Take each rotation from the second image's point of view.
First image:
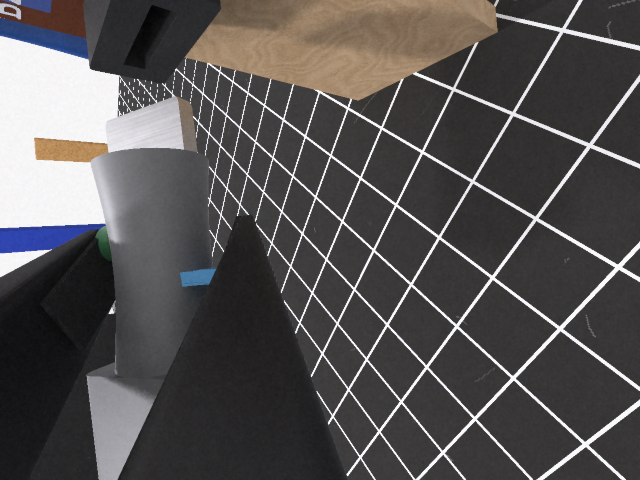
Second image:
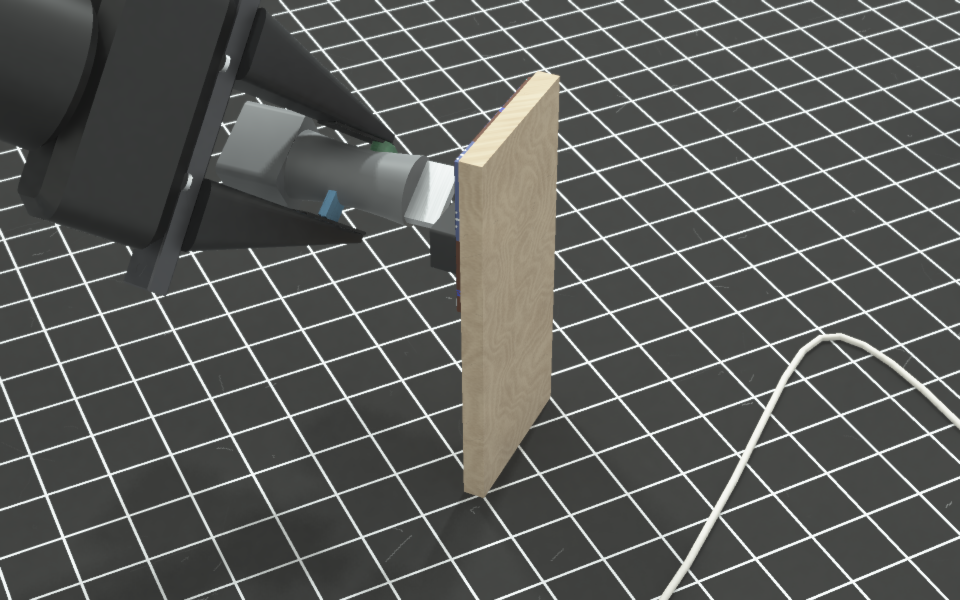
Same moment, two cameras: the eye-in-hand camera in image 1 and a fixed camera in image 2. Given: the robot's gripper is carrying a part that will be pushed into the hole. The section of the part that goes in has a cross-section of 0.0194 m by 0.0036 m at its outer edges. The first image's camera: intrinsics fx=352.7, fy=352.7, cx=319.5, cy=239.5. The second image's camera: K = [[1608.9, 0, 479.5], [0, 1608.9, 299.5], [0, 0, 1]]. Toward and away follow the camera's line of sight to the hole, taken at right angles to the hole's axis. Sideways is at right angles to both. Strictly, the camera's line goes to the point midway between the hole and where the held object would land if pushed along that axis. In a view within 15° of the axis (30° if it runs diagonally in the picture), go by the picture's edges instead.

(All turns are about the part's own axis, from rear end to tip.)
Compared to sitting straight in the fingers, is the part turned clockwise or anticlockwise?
Clockwise

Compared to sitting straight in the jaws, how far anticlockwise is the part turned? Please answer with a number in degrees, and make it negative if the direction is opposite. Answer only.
-19
